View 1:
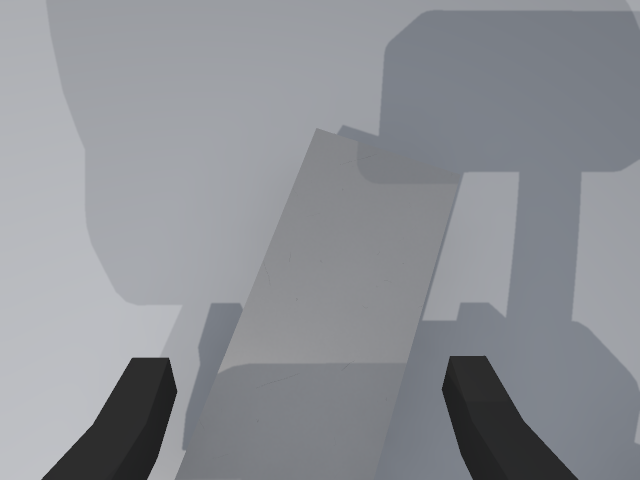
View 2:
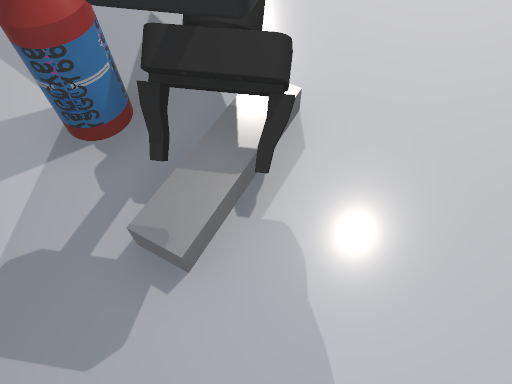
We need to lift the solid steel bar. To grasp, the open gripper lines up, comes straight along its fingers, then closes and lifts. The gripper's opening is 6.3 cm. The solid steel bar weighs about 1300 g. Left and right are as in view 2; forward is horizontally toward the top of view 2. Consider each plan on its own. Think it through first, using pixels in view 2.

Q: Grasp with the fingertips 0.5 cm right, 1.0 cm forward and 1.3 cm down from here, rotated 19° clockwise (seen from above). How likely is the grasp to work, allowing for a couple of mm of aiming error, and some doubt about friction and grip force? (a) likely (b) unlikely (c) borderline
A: Open fingertips: (184, 151) and (258, 183)
Their height above the table: 1.3 cm
Way in: clear.
The fingers overlap it by 2.3 cm from their tips.
Width at the pads: 4.1 cm
Once gripped, the pads press on it head-on.
Weight: about 1300 g
Center of mass: (227, 159)
The pads can hold that.
Answer: a

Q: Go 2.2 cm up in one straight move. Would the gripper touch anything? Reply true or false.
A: Path of the gripper's tip: (209, 166) to (205, 145)
Height above the table: 2.6 cm to 4.8 cm
Nothing is in the way.
Answer: false

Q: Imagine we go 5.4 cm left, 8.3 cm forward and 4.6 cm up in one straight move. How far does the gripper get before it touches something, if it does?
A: Path of the gripper's tip: (209, 166) to (132, 32)
Height above the table: 2.6 cm to 7.3 cm
After 6.1 cm, a finger hits the bottle at (95, 19).
Answer: About 6.1 cm

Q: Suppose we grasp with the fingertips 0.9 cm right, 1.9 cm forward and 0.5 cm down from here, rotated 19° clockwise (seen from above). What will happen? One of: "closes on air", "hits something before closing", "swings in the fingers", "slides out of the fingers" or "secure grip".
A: Open fingertips: (187, 135) and (263, 165)
Their height above the table: 2.2 cm
Way in: clear.
The fingers overlap it by 1.1 cm from their tips.
Width at the pads: 4.1 cm
Once gripped, the pads press on it head-on.
Weight: about 1300 g
Center of mass: (227, 159)
The pads can hold that.
Answer: secure grip

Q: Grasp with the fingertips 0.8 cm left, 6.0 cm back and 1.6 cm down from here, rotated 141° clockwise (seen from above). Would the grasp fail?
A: Open fingertips: (145, 283) and (238, 235)
Their height above the table: 1.0 cm
Way in: clear.
The fingers overlap it by 0.7 cm from their tips.
They meet a corner or a slope.
That's too steep for friction to hold.
Answer: Yes

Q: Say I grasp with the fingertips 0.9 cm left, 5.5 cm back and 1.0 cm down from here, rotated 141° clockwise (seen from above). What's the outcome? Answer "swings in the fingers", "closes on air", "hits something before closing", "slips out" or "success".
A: Open fingertips: (142, 271) and (236, 223)
Their height above the table: 1.6 cm
Way in: clear.
The fingers overlap it by 1.0 cm from their tips.
They meet a corner or a slope.
That's too steep for friction to hold.
Answer: slips out
